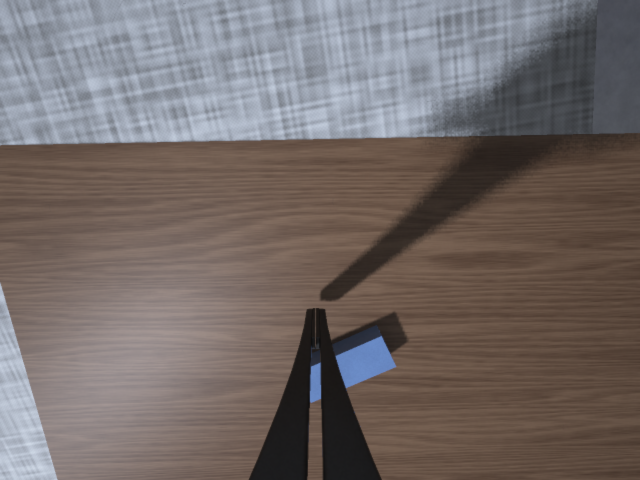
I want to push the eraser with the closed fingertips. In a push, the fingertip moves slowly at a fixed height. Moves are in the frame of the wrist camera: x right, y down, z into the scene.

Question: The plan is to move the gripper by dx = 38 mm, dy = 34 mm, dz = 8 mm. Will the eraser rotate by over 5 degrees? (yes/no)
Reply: yes
